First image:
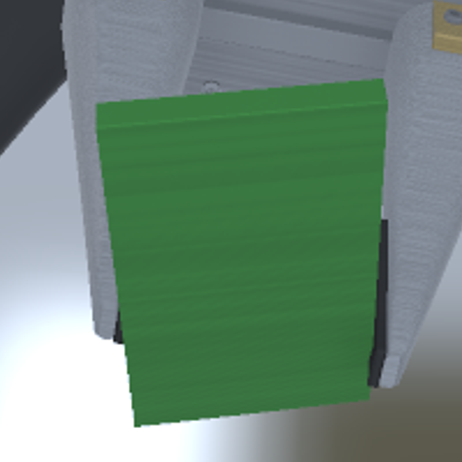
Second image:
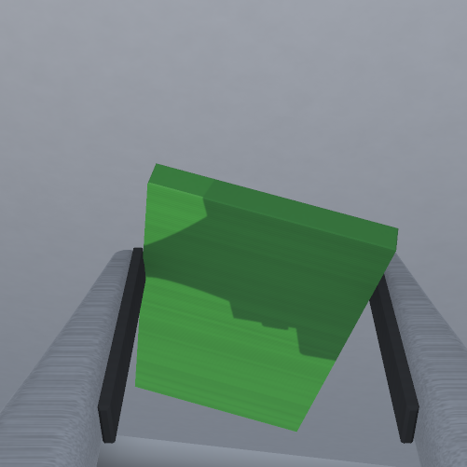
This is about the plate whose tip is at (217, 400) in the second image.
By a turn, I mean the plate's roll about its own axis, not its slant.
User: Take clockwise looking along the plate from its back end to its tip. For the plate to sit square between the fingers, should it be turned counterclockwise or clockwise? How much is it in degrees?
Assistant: counterclockwise, 13°
